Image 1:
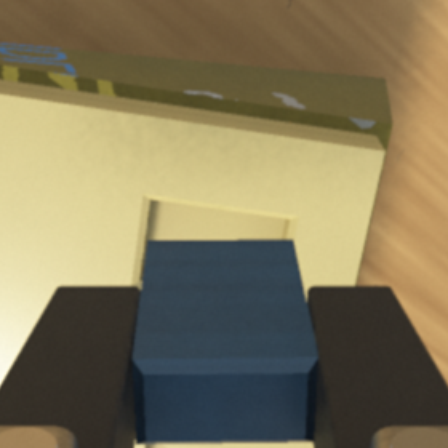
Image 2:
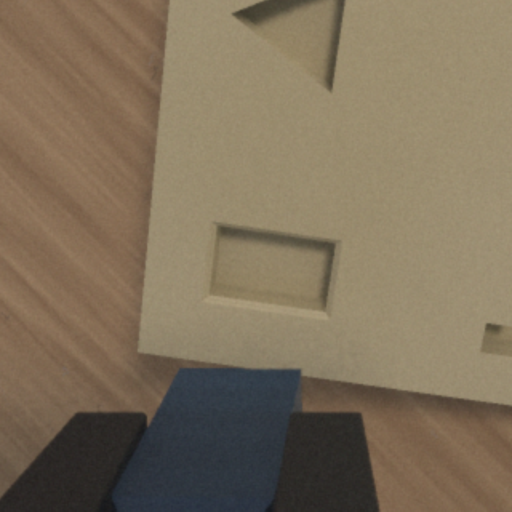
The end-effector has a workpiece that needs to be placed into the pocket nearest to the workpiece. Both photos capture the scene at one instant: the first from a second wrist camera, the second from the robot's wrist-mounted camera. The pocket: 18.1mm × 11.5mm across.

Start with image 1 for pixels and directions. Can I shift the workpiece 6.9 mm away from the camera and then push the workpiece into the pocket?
No. Swing the workpiece's back end 2 degrees towards the camera, pivoting on its tip. Turn it 9 degrees clockwise, as seen from its back end. Then make that move, and slide it straight in.
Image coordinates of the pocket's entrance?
(213, 253)
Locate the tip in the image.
(220, 272)
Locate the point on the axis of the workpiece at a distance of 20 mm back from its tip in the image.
(224, 375)
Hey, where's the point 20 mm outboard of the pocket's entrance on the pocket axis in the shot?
(213, 324)
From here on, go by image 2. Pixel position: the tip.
(242, 395)
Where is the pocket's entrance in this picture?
(271, 271)
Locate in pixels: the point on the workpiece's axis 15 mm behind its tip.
(216, 473)
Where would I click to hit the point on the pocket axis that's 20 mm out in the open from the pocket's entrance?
(249, 338)
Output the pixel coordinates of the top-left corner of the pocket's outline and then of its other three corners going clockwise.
(215, 227), (335, 245), (324, 314), (207, 297)
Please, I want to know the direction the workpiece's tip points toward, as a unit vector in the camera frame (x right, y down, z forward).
[0.02, -0.19, 0.98]
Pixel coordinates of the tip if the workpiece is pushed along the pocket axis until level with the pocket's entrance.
(267, 313)
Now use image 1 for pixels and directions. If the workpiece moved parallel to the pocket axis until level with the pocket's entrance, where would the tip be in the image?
(219, 202)
